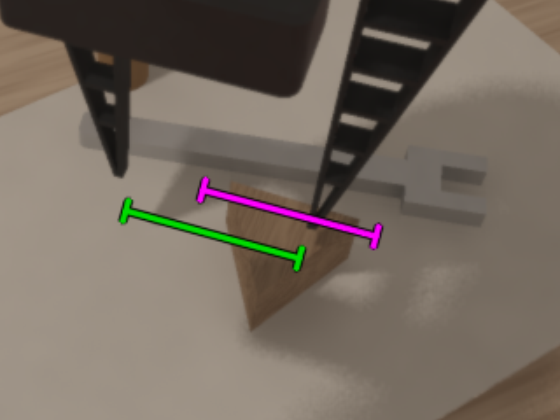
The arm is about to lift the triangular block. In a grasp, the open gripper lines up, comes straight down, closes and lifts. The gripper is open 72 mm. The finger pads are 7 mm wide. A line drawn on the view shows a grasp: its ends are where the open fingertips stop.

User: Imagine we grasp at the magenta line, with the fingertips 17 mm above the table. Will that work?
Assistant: Yes.
